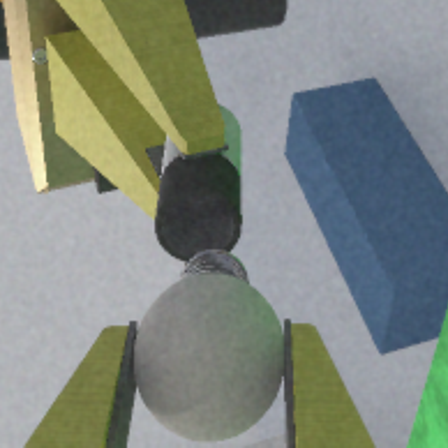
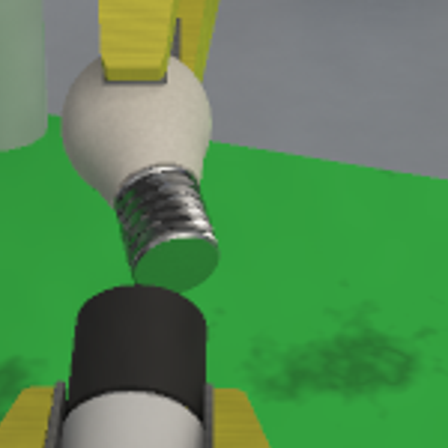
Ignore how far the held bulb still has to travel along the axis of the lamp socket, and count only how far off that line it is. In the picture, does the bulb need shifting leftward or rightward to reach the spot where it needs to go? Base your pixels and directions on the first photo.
It needs shifting leftward.

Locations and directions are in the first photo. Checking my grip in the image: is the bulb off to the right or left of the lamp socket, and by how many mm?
Right, 3.3 mm

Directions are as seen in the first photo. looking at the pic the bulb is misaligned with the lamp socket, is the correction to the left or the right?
to the left

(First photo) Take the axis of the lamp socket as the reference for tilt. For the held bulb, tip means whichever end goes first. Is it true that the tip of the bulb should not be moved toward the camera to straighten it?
No

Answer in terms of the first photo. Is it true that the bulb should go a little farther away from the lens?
No
